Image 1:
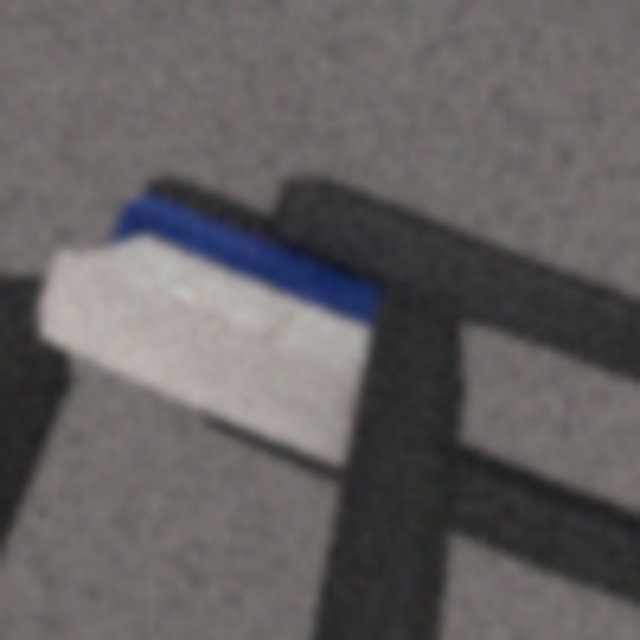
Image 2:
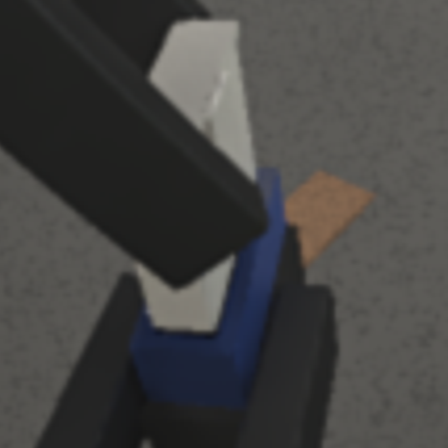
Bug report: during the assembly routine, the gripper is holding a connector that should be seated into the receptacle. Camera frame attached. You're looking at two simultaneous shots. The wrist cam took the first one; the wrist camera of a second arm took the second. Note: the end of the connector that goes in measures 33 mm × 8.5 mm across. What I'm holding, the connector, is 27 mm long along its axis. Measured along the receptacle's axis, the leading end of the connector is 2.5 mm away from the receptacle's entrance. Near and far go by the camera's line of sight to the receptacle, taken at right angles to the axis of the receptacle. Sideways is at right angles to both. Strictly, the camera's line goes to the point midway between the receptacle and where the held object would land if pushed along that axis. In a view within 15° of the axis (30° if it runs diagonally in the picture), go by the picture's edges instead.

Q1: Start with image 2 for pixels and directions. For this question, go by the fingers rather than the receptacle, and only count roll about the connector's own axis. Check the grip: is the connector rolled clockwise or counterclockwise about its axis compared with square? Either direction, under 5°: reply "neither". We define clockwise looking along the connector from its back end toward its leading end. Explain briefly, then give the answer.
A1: Across its leading end, its midline runs from (179, 242) to (237, 246)
Square in the fingers, that would run from (179, 250) to (237, 238)
So it's rolled about 21° clockwise
=> Clockwise

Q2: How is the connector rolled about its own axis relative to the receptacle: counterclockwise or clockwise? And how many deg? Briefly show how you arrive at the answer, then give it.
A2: Across its leading end, its midline runs from (179, 242) to (237, 246)
Matched to the receptacle, that would run from (179, 242) to (237, 246)
So it's rolled about 0°
=> 0°
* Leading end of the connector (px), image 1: (260, 323)
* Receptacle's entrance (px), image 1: (252, 320)
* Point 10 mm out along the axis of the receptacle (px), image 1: (232, 333)
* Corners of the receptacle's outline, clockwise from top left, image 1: (134, 230), (401, 339), (374, 409), (109, 299)
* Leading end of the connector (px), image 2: (208, 244)
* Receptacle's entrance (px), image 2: (209, 250)
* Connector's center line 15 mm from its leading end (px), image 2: (191, 163)
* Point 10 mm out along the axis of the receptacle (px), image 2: (198, 198)
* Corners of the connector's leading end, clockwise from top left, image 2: (204, 169), (257, 171), (214, 332), (152, 328)
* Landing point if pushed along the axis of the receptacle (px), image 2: (211, 257)
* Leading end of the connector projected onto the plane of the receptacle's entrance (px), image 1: (264, 320)
